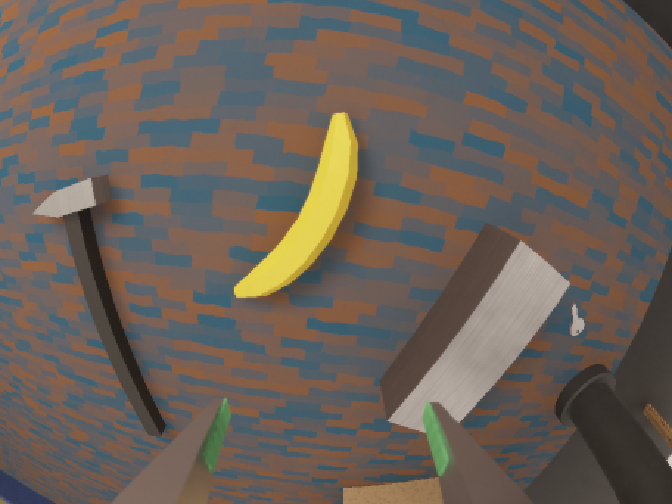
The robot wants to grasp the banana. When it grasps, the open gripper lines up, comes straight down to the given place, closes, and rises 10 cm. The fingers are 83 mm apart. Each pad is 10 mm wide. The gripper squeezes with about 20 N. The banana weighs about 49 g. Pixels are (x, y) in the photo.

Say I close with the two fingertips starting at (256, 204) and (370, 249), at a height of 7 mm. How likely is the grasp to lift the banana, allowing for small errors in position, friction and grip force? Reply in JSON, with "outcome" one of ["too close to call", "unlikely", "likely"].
{"outcome": "likely"}
